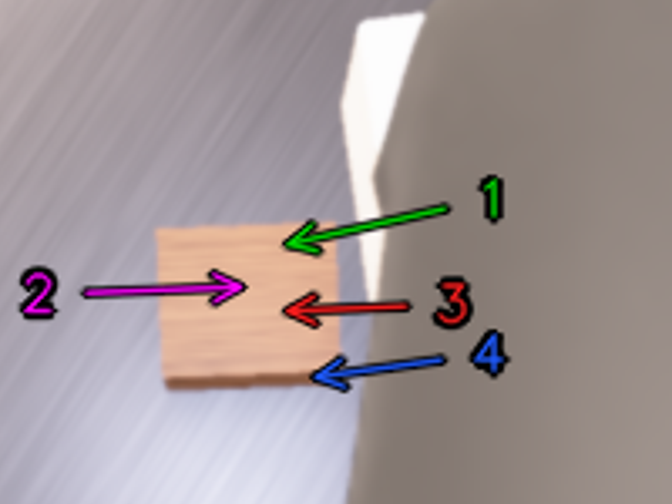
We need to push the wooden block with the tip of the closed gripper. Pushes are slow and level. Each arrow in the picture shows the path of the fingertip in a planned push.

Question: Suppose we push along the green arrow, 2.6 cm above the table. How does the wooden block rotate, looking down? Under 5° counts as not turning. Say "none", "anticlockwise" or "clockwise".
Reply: anticlockwise
